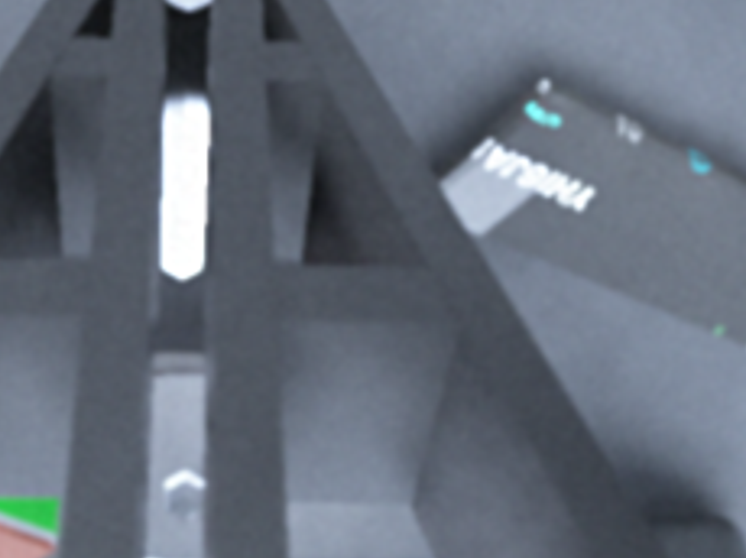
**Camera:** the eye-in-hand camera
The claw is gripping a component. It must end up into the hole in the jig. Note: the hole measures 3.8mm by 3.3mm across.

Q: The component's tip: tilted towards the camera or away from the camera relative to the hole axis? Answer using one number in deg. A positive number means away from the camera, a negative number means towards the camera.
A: 0
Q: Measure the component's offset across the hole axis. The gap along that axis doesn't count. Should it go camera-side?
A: Yes.
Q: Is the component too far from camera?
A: Yes
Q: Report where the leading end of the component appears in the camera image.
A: (182, 259)
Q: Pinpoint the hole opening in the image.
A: (185, 496)
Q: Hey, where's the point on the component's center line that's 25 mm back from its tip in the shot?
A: (187, 38)
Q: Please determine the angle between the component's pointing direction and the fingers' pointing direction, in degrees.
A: 90 deg
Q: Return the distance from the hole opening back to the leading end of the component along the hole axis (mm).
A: 35 mm
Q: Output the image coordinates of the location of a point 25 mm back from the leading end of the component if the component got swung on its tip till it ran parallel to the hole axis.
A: (187, 37)
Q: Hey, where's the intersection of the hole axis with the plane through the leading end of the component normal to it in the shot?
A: (192, 284)
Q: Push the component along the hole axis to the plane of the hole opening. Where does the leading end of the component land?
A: (176, 473)
